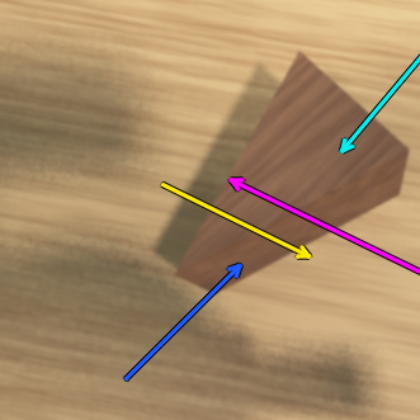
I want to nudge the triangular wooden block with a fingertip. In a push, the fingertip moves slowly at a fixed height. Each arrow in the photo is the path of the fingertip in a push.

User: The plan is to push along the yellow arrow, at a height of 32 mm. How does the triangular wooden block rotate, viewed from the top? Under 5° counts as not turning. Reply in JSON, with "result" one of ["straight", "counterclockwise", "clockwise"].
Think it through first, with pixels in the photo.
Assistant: The push goes from (162, 184) to (308, 256).
In the photo, it goes mostly right.
The center of mass is at (303, 180). Projected to the push's height, it's at (300, 170).
The push's line passes below the center of mass.
Pushing right, below the center of mass, turns it counterclockwise.
Answer: {"result": "counterclockwise"}
